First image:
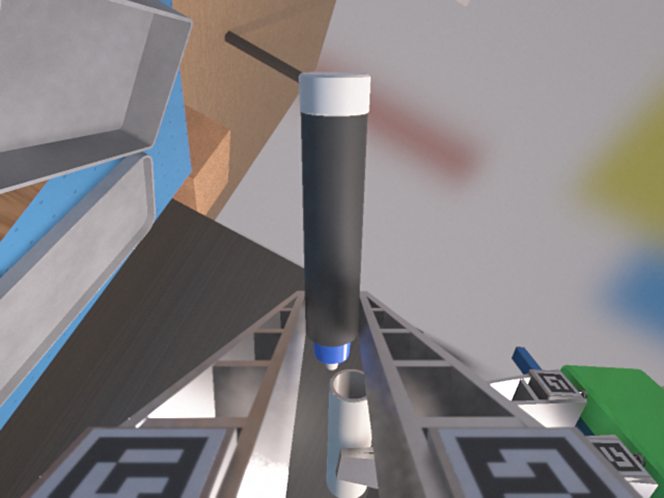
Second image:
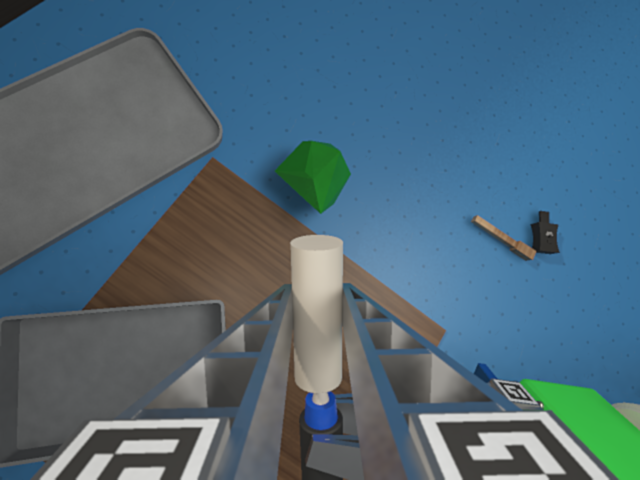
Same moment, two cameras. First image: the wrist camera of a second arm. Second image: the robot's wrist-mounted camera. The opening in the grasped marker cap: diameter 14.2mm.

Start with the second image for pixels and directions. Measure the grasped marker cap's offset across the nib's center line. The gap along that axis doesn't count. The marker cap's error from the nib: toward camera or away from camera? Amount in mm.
Toward camera, 8.0 mm.
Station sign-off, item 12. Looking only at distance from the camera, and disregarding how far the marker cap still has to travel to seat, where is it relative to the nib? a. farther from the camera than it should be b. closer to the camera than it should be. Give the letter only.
b
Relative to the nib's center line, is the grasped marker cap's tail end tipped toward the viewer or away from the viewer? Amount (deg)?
Away, 1 deg
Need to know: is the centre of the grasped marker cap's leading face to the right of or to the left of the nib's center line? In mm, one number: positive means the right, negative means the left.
-0.7
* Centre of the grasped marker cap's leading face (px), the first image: [352, 384]
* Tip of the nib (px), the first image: [331, 365]
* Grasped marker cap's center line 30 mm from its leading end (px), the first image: [349, 442]
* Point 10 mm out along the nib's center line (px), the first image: [331, 387]
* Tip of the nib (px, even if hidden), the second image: [320, 386]
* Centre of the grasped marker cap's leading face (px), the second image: [318, 378]
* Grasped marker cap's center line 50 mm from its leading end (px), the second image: [316, 248]
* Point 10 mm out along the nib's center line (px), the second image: [319, 364]
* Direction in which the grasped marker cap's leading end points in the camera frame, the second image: [0.01, 0.96, 0.29]
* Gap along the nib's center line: 10.0 mm
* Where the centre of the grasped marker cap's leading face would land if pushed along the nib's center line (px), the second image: [318, 400]
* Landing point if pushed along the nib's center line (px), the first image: [353, 363]
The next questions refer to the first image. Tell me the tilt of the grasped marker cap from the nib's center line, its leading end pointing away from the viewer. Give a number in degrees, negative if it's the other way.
+1
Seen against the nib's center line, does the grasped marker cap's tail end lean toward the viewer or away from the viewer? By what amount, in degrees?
Toward, 1 deg
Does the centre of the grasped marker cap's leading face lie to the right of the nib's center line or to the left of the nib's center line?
Right
